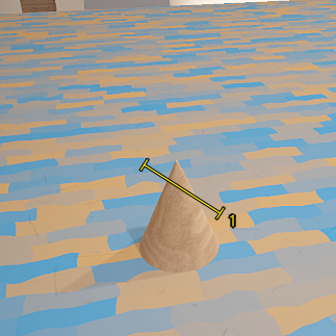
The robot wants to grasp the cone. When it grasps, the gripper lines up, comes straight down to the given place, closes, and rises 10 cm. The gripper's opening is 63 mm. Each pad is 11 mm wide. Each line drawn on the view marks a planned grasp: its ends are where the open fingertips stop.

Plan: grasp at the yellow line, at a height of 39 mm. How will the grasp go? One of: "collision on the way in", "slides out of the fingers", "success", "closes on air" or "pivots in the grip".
success
